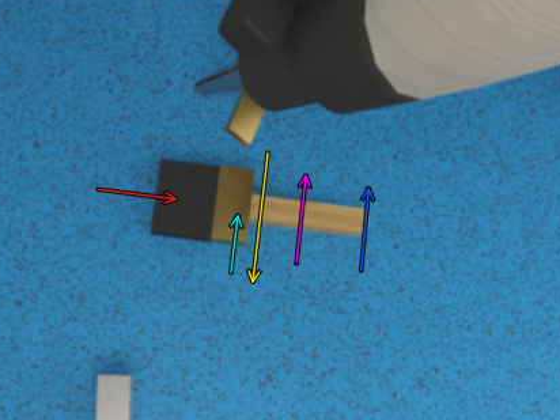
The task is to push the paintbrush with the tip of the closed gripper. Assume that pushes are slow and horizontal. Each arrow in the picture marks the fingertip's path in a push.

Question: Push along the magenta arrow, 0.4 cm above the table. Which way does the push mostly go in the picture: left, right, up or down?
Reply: up

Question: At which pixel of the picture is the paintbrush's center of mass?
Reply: [238, 207]

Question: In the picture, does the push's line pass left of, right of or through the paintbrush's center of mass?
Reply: Right of it

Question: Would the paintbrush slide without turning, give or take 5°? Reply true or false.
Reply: false
